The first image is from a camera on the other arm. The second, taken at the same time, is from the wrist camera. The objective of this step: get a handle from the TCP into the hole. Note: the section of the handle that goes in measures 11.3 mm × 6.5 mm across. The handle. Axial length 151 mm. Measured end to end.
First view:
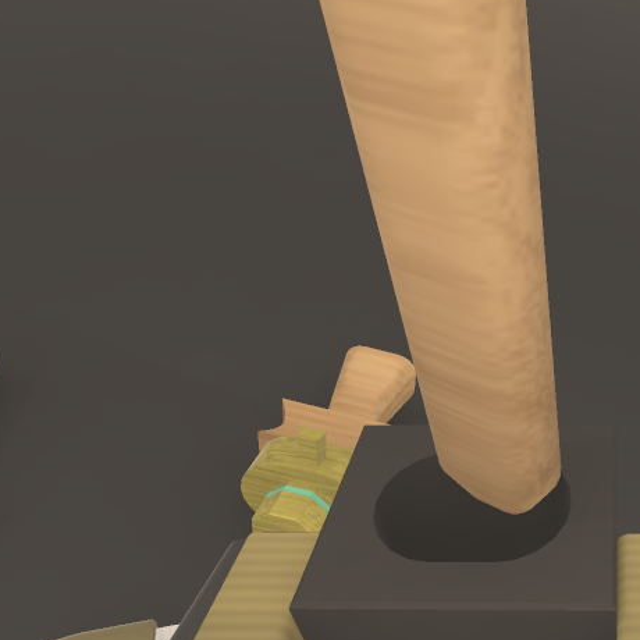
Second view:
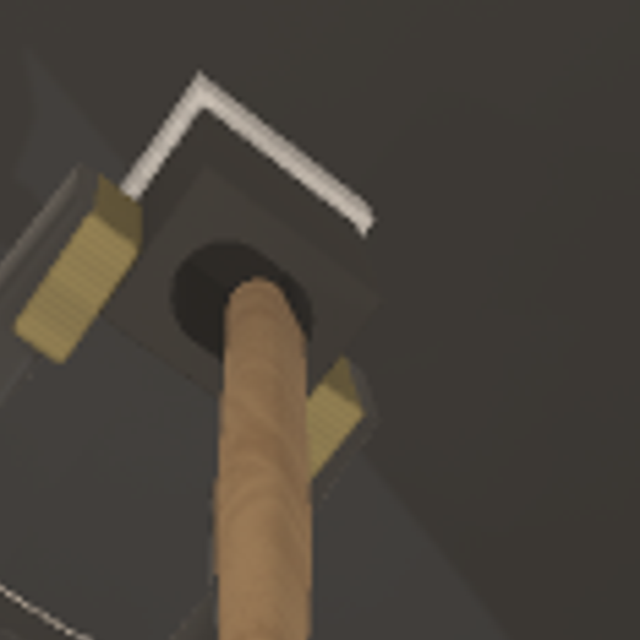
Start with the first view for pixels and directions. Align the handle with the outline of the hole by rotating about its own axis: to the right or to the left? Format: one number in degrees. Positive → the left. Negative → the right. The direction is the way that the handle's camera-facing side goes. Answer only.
-27
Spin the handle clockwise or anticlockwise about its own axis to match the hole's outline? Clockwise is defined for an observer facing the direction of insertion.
anticlockwise
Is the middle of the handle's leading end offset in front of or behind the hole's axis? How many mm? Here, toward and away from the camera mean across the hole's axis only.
behind, 0.5 mm
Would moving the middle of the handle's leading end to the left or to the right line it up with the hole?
left
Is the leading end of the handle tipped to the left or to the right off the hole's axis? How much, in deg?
right, 1 degree
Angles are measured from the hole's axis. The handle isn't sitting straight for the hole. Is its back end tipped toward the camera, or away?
Toward
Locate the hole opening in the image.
[473, 502]
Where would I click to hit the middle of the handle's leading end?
[503, 489]
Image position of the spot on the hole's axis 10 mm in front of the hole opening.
[458, 420]
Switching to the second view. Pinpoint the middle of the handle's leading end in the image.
[266, 314]
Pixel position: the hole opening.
[242, 309]
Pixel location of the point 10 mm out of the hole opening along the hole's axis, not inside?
[245, 334]
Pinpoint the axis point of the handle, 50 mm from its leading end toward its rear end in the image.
[264, 507]
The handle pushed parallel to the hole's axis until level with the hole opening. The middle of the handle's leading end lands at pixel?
[266, 313]
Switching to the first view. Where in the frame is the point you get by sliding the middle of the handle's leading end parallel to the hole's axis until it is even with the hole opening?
[504, 492]
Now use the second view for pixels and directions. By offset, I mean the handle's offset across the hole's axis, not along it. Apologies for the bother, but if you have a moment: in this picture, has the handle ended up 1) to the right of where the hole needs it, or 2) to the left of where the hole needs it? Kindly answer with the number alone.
1
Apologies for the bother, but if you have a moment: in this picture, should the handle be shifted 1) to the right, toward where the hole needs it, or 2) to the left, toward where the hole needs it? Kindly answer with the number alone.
2
